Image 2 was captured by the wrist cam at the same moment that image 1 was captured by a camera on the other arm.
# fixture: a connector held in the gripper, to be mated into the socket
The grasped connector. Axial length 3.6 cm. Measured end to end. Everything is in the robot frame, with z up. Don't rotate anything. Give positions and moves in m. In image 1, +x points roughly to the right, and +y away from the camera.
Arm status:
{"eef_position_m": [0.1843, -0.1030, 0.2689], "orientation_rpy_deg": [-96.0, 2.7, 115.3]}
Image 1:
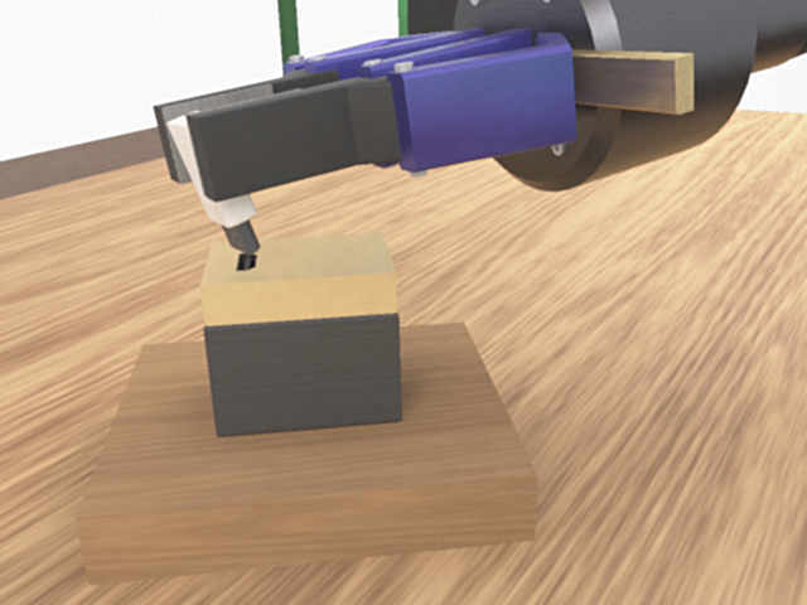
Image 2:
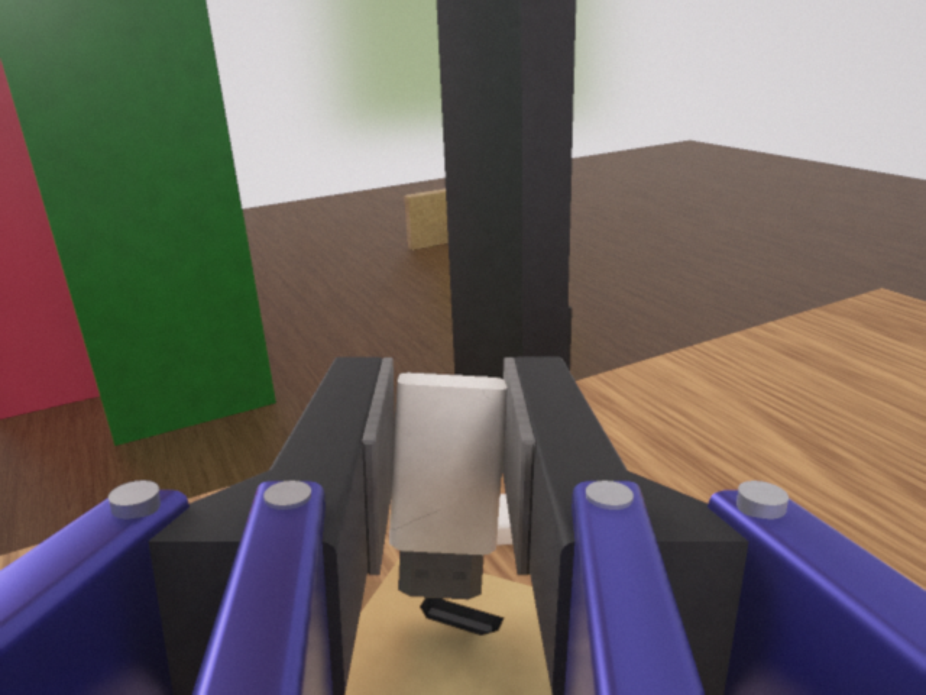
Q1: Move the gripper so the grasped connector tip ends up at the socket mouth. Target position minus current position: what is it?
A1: [-0.0007, 0.0031, -0.0049]
